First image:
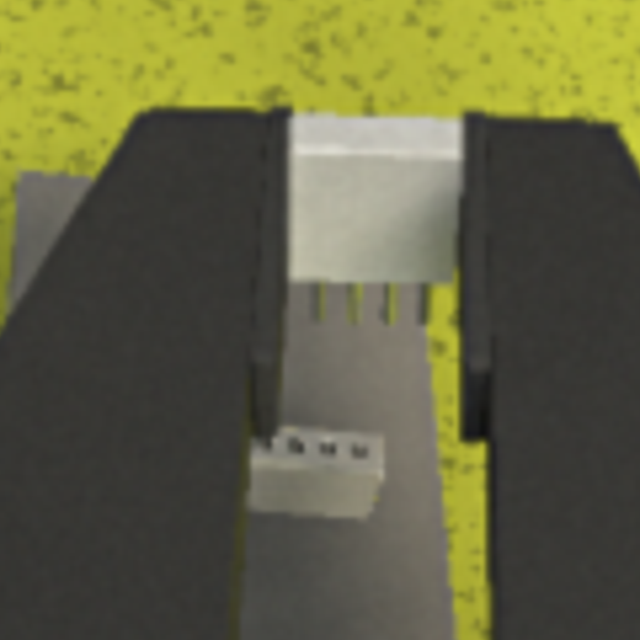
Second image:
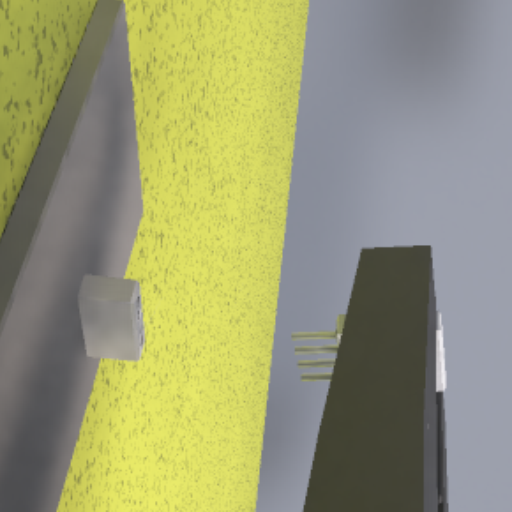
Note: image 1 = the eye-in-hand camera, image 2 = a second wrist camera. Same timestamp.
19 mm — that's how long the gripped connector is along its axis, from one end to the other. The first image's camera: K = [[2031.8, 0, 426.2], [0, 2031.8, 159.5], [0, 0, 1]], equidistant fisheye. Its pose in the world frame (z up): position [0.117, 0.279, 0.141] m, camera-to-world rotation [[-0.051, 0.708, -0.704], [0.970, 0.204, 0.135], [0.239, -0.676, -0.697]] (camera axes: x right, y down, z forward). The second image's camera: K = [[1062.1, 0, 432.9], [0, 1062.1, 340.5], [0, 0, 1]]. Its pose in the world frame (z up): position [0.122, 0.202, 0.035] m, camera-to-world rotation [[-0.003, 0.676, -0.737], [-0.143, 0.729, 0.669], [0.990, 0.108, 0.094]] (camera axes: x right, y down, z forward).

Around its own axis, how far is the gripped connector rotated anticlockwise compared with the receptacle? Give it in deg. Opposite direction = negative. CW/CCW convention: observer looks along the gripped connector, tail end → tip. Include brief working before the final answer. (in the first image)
Across its tip, its midline runs from [312, 317] to [430, 320]
Matched to the receptacle, that would run from [312, 321] to [430, 317]
So it's rolled about 5° clockwise
Final answer: -5
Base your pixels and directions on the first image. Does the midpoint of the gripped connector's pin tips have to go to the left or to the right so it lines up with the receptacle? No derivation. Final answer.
Left
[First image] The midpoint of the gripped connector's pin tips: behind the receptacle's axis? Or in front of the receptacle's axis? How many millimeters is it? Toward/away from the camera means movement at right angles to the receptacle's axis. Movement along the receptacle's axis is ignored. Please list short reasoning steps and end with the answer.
The first image: tip at [371, 319], receptacle at [312, 446]
The second image: tip at [296, 357], receptacle at [139, 322]
Let g be the gap along the axis, d the offset away from the first image's camera, and s the offset to the right in the first image
s ≈ 1.0 mm
In the first image it looks 10.0 mm out along the axis: 0.6 g + 0.8 d = 10.0
In the second image it looks 19.7 mm out along the axis: 0.98 g + 0.15 d + 0.09 s = 19.7
Solving: g = 20.4 mm, d = -2.8 mm
Final answer: In front, 2.8 mm
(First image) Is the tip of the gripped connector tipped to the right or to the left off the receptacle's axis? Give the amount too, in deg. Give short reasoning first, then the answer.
Tip at [371, 319]
10 mm back along its center line: [374, 224]
If it were straight, that would be at [403, 228]
The difference has a component of 29.3 px to the left
At about 14.7 px/mm, that's 29.3 / 14.7 = 2.0 mm
Its tail end leans asin(2.0 / 10) = 12° that way, so its tip points to the right
Final answer: Right, 12 deg
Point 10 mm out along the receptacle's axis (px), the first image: [338, 372]
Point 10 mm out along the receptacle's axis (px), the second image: [218, 330]
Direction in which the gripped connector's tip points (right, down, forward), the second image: [-1.00, 0.04, 0.04]
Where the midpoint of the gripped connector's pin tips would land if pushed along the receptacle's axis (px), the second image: [135, 340]
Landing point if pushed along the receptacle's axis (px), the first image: [315, 477]
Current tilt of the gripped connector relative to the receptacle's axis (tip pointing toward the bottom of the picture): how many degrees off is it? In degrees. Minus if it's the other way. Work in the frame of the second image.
8
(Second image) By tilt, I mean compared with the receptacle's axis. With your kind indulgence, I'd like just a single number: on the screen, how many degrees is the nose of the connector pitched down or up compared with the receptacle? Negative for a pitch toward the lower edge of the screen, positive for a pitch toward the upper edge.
-8°
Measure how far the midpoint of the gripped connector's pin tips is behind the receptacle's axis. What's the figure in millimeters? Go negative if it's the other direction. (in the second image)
-1.8
